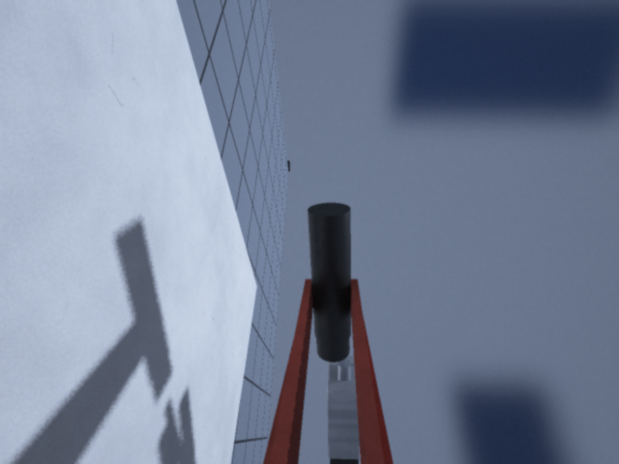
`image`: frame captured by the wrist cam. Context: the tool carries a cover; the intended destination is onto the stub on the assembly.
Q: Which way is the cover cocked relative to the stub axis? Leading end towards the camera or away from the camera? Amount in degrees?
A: 1° towards

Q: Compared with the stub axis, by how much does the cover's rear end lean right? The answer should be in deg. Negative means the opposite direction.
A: -1

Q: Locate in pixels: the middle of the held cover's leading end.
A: [333, 350]

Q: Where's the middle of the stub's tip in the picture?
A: [344, 363]

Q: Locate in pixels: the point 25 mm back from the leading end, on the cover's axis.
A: [332, 310]

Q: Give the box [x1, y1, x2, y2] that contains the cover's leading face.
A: [316, 339, 349, 362]

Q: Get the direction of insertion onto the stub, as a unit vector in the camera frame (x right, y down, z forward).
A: [0.03, 0.91, 0.41]

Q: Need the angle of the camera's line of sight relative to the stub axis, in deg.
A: 45

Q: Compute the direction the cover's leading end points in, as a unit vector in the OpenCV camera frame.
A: [0.04, 0.92, 0.39]

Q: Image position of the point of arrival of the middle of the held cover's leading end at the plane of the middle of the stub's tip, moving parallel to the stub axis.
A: [333, 363]
